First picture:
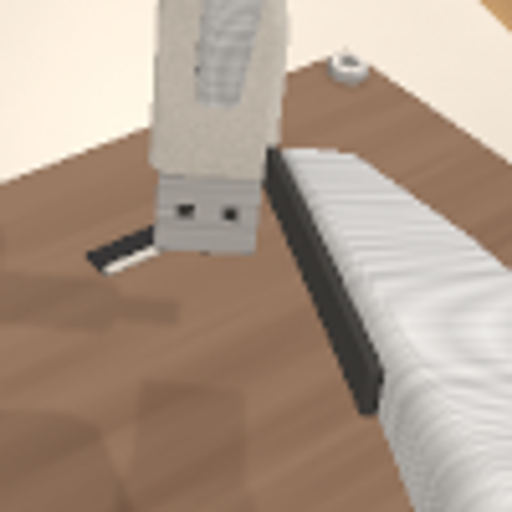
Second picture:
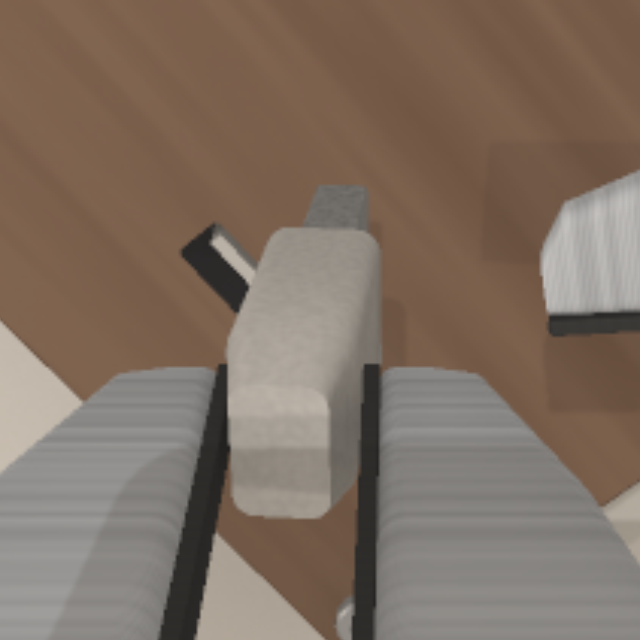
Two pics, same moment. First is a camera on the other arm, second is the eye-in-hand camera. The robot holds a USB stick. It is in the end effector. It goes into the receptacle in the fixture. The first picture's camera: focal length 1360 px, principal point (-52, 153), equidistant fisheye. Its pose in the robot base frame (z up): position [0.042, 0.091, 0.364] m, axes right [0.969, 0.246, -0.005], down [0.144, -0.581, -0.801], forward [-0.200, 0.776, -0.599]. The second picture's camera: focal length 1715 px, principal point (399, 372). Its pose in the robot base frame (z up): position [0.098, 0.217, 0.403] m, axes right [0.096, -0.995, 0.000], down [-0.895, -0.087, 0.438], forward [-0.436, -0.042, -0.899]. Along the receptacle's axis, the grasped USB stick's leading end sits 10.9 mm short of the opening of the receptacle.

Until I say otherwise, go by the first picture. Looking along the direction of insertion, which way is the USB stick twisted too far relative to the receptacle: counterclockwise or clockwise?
clockwise
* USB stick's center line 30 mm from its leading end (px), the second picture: (293, 408)
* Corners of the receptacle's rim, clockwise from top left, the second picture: (177, 252), (217, 219), (303, 312), (264, 343)
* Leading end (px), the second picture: (343, 246)
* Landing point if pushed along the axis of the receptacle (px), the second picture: (347, 203)
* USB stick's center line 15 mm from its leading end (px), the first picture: (213, 134)
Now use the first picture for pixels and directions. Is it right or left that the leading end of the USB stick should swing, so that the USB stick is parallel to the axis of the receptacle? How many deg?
Left, 2°
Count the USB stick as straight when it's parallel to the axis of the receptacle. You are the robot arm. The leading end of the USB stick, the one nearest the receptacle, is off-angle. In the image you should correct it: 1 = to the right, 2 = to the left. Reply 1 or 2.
2
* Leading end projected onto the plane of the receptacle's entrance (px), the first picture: (193, 309)
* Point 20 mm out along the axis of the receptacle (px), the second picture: (222, 372)
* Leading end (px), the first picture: (203, 242)
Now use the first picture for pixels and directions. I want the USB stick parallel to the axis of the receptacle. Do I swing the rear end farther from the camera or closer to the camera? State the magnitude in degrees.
Closer, 5°
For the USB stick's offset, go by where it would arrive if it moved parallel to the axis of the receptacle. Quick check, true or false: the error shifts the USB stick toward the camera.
True
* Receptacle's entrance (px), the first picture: (132, 249)
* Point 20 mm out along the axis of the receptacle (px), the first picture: (145, 124)
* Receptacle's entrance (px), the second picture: (241, 282)
